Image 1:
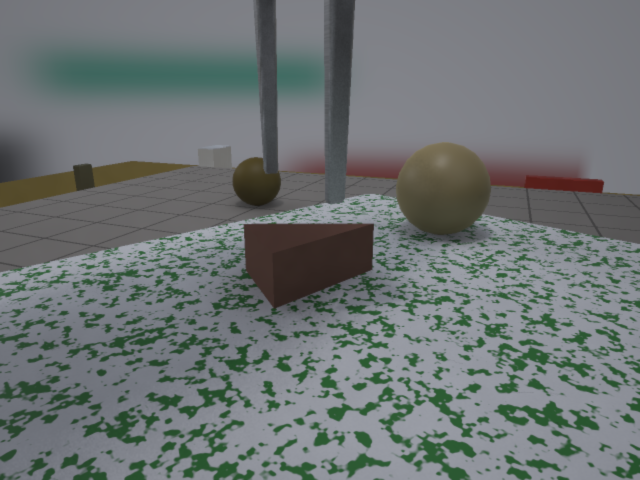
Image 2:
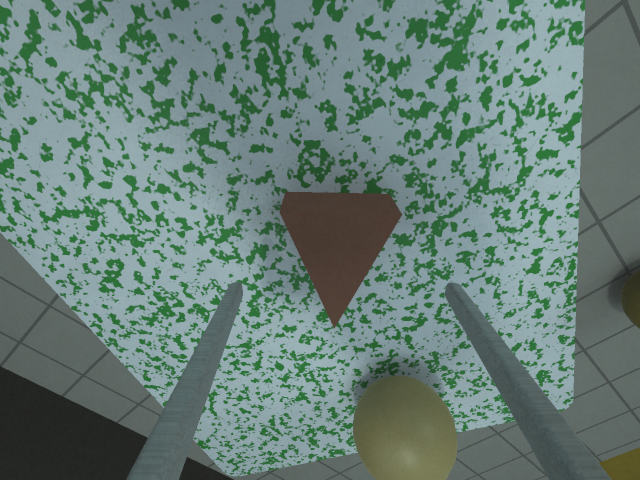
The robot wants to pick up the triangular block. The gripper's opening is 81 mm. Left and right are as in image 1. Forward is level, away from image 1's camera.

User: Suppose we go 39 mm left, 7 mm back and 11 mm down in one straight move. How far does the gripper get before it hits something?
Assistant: All the way
